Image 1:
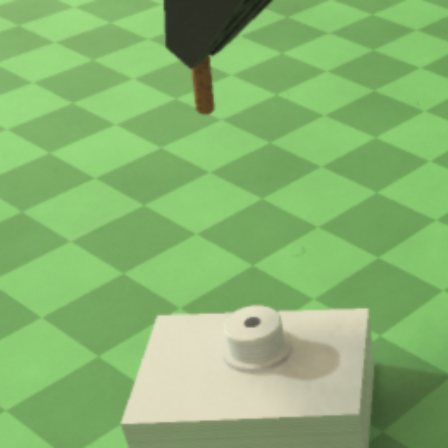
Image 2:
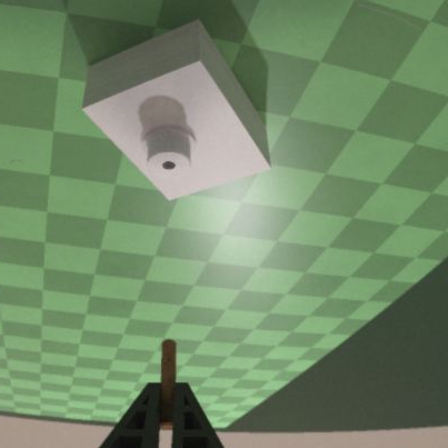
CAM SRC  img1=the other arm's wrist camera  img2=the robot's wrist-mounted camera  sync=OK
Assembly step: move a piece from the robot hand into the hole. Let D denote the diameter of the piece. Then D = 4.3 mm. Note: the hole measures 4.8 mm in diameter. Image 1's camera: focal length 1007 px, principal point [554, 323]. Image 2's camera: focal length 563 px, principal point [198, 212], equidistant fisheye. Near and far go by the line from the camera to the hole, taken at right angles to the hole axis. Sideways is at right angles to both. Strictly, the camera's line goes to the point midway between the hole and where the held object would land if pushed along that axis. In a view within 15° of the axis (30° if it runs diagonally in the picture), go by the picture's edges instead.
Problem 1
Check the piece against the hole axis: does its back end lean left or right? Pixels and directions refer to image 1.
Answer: Right
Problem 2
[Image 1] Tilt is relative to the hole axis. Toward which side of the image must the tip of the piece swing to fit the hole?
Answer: Right
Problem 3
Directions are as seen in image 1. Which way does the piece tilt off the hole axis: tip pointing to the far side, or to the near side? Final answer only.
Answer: Far side
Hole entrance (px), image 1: [252, 322]
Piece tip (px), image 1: [205, 111]
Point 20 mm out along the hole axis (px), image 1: [240, 264]
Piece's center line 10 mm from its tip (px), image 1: [201, 73]
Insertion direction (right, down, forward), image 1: [-0.03, 0.77, 0.64]
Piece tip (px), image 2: [169, 341]
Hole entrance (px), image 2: [168, 165]
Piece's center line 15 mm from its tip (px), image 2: [168, 388]
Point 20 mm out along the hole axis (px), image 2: [168, 212]
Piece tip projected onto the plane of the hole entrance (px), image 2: [170, 165]
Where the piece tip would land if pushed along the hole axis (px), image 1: [250, 323]
